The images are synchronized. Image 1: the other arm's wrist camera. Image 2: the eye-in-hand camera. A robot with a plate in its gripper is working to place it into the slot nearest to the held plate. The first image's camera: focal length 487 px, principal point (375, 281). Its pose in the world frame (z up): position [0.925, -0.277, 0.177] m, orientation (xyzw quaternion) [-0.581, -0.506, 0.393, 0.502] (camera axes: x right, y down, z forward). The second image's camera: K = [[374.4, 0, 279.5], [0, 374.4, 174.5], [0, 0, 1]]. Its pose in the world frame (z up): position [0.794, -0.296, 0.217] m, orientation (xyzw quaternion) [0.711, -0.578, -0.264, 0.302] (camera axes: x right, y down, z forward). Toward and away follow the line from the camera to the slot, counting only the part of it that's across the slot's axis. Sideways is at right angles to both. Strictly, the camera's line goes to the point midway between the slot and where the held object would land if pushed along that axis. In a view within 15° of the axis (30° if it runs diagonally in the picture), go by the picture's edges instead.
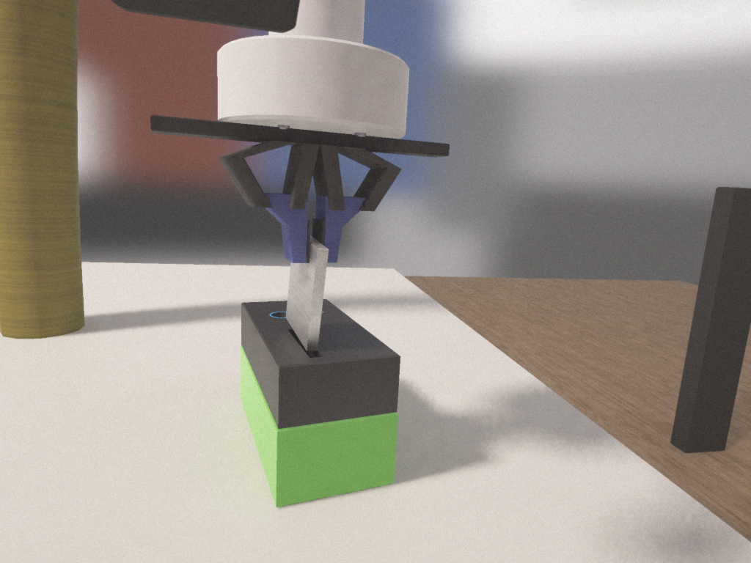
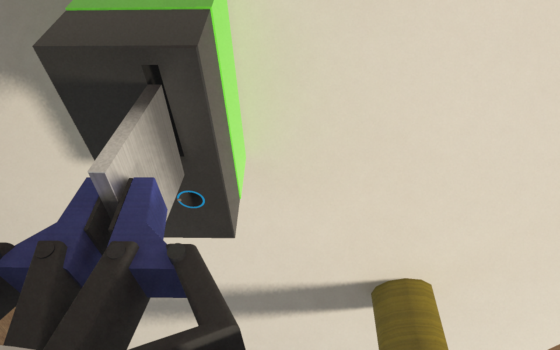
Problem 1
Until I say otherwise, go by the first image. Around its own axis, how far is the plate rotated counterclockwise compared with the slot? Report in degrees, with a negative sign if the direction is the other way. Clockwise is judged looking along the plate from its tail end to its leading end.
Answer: 0
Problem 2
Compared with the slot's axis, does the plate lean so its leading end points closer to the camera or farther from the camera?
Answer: farther
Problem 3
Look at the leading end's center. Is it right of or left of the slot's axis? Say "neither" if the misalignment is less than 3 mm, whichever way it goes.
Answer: neither
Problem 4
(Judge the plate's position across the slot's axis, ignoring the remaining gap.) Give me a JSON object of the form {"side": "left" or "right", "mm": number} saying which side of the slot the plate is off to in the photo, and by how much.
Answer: {"side": "left", "mm": 2}
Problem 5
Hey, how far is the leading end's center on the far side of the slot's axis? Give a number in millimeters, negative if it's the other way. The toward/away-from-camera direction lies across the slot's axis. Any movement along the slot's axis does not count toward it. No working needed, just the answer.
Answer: 7
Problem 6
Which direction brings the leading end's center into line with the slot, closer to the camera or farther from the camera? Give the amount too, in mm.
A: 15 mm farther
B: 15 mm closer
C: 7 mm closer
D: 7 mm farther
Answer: C
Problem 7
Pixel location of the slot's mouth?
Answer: (303, 342)
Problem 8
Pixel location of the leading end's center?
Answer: (300, 333)
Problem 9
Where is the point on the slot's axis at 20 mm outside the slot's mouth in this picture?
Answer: (304, 302)
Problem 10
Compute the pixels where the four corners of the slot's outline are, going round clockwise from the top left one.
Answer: (287, 329), (298, 328), (322, 356), (309, 357)
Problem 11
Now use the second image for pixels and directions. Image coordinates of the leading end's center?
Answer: (168, 133)
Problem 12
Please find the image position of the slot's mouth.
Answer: (165, 115)
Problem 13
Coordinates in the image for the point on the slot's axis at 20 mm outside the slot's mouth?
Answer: (152, 150)
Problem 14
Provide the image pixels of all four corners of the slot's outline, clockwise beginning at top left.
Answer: (140, 64), (157, 64), (184, 156), (170, 156)
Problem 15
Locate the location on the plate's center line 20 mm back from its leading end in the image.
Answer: (151, 165)
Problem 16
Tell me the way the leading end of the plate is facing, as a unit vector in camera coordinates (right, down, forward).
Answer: [0.08, -0.67, 0.74]
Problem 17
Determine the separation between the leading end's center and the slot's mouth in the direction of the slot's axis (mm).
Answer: 2 mm
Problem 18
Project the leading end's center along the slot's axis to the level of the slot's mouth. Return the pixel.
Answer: (169, 130)
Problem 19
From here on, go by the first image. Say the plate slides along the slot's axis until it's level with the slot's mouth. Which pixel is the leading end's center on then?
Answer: (300, 337)
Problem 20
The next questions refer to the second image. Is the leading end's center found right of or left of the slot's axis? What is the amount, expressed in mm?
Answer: right, 3 mm
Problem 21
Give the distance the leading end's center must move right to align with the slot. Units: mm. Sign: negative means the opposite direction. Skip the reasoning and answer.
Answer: -3
